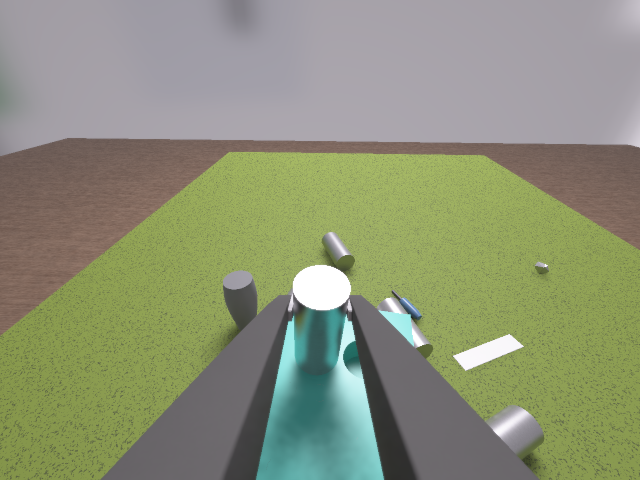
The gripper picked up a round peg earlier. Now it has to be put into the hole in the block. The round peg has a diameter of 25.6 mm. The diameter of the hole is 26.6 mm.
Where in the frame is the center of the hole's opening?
(365, 358)

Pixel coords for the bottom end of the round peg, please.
(316, 352)

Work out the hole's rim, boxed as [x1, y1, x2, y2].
[342, 339, 388, 379]

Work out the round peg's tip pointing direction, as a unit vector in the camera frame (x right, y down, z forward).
[-0.05, 0.77, 0.64]

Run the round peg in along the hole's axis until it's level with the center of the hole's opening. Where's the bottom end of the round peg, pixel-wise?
(316, 357)

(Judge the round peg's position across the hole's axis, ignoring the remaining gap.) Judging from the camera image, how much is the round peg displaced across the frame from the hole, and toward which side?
28.5 mm toward the left

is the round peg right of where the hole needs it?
no

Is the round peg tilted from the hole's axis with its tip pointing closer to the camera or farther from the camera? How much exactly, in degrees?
Farther, 7 deg

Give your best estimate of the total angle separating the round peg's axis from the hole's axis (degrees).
8 deg
